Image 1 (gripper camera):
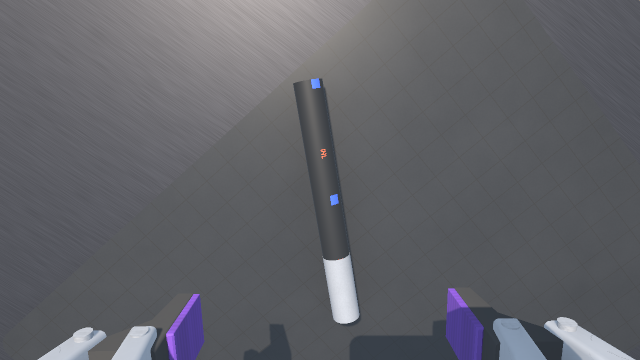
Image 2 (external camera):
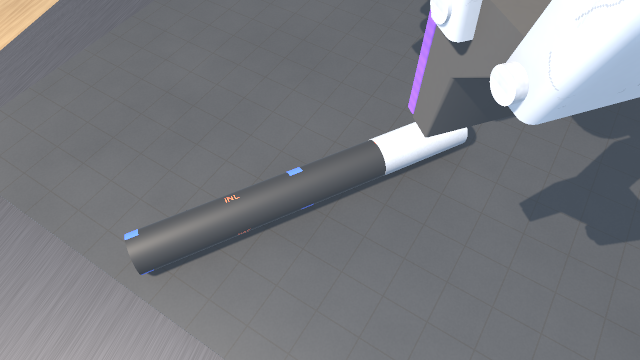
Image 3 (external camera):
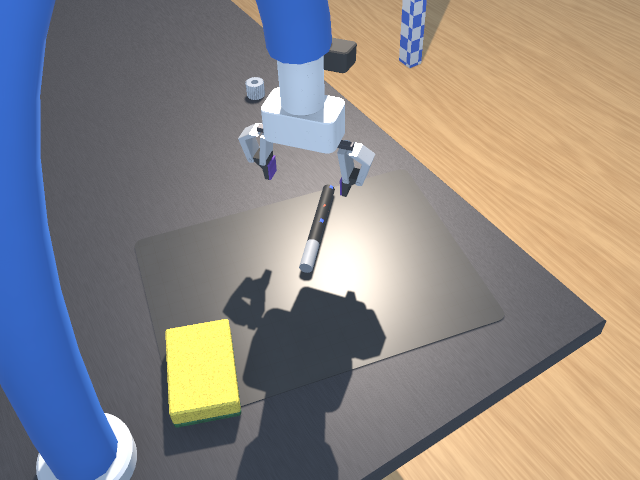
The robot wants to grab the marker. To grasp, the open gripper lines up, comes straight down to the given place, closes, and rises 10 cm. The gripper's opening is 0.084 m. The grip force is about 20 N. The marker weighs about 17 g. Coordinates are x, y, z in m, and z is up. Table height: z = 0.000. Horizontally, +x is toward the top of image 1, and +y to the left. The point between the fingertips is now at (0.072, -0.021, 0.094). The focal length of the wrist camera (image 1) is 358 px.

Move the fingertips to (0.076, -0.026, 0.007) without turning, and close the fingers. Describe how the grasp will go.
It's held firmly, and lifts cleanly.

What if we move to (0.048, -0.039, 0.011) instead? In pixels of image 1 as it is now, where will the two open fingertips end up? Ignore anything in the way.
(281, 273) and (424, 270)

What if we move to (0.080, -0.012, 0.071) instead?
(195, 267) and (403, 262)

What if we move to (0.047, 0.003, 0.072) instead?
(164, 342) and (364, 338)
